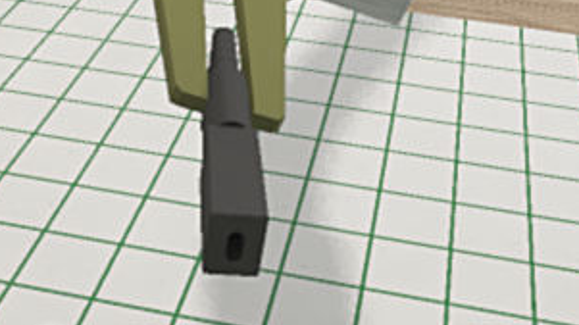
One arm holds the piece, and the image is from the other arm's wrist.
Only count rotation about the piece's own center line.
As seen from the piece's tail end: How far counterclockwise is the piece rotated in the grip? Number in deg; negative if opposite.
-14

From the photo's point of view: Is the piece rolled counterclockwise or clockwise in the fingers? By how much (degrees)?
14° counterclockwise
